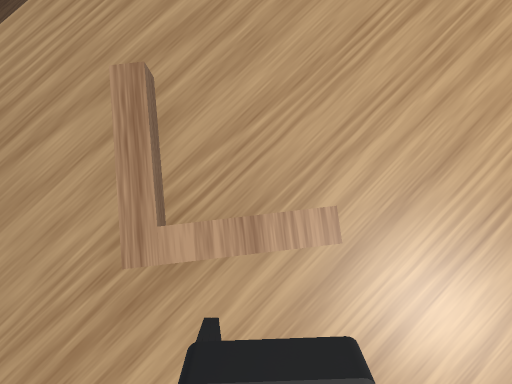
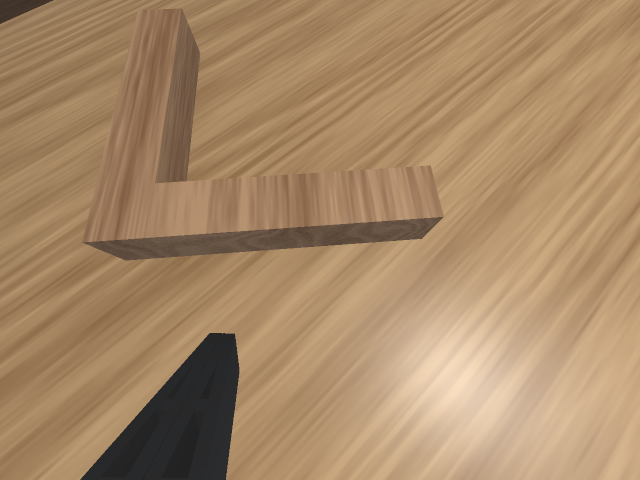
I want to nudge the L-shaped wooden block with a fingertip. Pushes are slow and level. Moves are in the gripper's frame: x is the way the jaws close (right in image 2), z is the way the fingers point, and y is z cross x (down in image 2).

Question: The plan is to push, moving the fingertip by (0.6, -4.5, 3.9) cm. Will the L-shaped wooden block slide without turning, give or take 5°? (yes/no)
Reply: no

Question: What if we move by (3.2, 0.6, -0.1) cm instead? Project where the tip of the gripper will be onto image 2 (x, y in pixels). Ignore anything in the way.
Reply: (316, 369)

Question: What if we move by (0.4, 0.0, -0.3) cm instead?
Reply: (233, 358)
